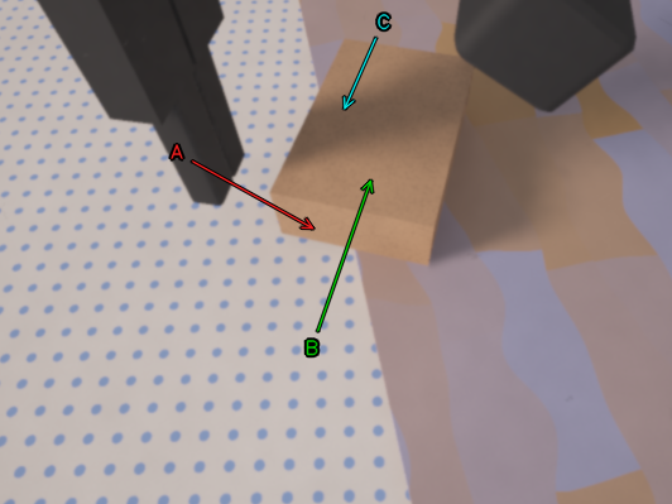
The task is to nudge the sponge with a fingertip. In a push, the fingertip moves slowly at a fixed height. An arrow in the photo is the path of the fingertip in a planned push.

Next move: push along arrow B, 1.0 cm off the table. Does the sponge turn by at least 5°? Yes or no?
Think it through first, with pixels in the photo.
The push goes from (317, 331) to (370, 181).
In the photo, it goes mostly up.
The center of mass is at (382, 142). Projected to the push's height, it's at (382, 148).
The push's line passes through the center of mass.
Pushing up, through the center of mass, slides it with almost no turn.
Answer: No
